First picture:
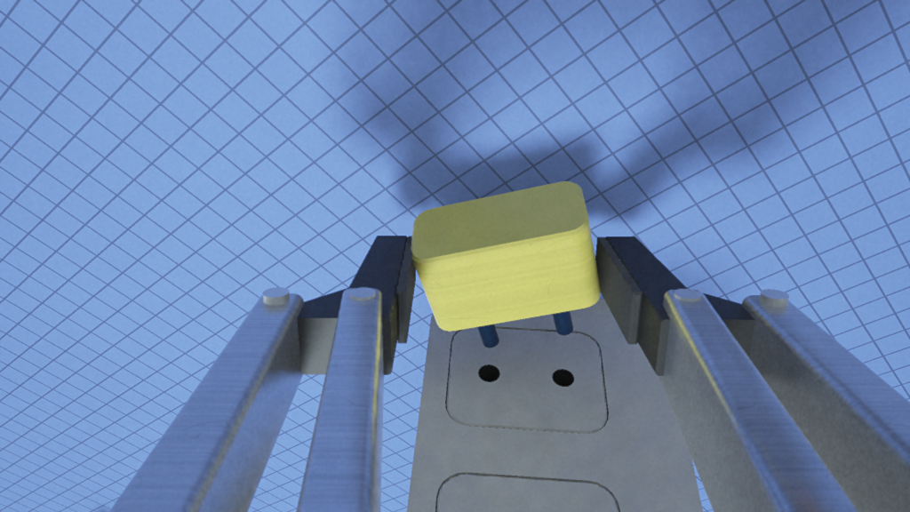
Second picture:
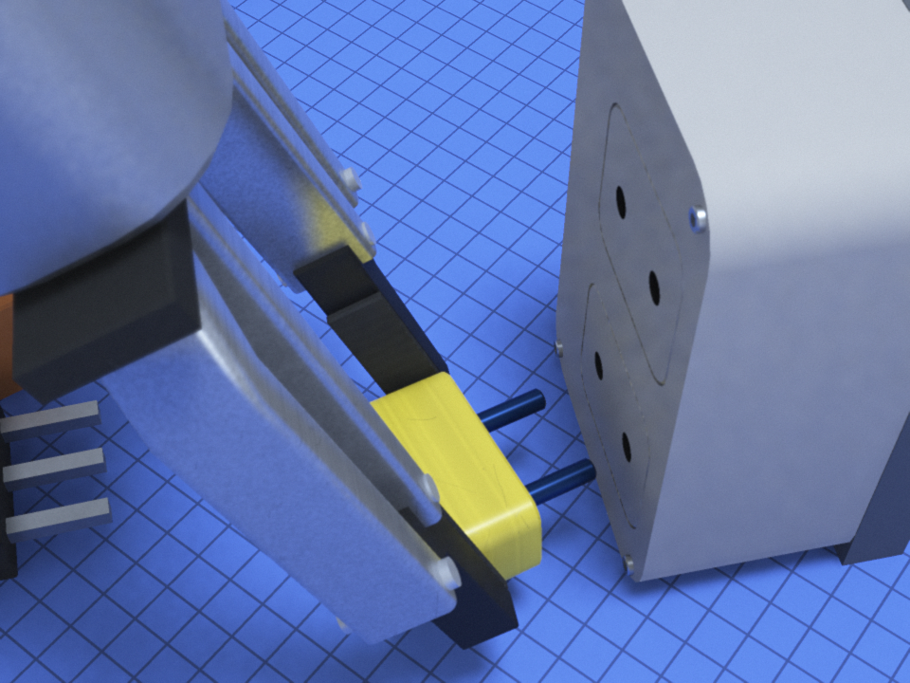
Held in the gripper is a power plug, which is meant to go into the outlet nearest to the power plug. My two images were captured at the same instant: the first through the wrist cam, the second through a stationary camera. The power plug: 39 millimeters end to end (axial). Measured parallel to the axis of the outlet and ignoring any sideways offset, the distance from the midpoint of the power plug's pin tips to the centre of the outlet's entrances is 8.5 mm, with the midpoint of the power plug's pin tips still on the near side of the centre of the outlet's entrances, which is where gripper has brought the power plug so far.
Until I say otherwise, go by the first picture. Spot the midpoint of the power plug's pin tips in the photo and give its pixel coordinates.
(527, 336)
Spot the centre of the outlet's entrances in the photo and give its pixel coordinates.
(526, 375)
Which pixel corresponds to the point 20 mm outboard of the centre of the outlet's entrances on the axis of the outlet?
(532, 323)
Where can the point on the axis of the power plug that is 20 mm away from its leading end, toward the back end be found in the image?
(512, 280)
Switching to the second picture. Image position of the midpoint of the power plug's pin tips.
(566, 431)
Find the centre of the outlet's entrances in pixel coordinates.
(612, 405)
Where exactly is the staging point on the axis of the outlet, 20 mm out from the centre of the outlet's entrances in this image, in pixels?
(507, 423)
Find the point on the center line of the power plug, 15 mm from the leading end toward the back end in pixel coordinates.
(496, 463)
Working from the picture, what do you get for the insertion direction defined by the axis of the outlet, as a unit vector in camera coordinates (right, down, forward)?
[0.98, -0.16, 0.13]
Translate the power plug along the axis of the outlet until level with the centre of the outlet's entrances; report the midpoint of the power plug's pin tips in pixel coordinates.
(609, 424)
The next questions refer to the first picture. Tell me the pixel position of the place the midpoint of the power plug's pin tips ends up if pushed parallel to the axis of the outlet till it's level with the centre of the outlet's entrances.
(525, 357)
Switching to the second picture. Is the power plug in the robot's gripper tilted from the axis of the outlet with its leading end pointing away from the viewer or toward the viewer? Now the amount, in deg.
7° away
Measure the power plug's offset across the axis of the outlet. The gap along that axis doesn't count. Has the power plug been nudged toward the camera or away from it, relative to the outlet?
Away from it
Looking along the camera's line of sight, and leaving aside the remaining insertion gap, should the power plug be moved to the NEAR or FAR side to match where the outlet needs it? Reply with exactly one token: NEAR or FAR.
NEAR
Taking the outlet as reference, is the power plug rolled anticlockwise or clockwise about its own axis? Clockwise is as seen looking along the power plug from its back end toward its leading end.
Anticlockwise
